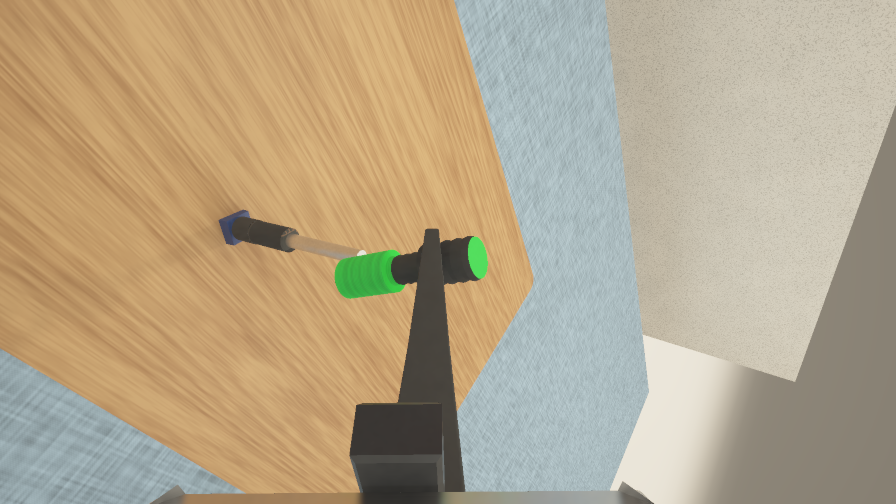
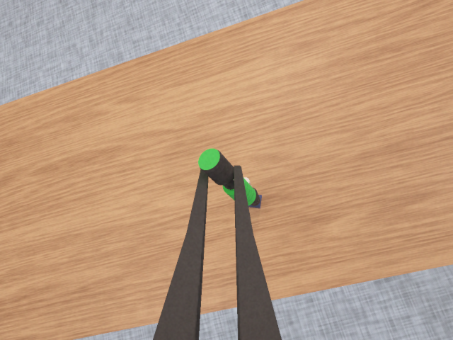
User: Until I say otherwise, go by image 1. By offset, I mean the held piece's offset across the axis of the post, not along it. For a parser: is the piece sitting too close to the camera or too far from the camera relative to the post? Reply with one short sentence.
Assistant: It is too close to the camera.
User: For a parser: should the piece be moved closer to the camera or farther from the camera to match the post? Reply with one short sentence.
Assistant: It should be moved farther from the camera.
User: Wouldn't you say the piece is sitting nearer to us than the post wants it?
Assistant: Yes
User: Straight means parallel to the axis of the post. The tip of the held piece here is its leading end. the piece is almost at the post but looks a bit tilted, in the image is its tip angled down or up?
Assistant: its tip is angled down.
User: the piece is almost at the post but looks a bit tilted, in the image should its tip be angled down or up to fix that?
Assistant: its tip should be angled up.
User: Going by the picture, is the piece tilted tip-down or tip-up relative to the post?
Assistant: tip-down
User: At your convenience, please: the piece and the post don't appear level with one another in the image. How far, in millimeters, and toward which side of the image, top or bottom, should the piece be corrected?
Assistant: Toward the top, 8.3 mm
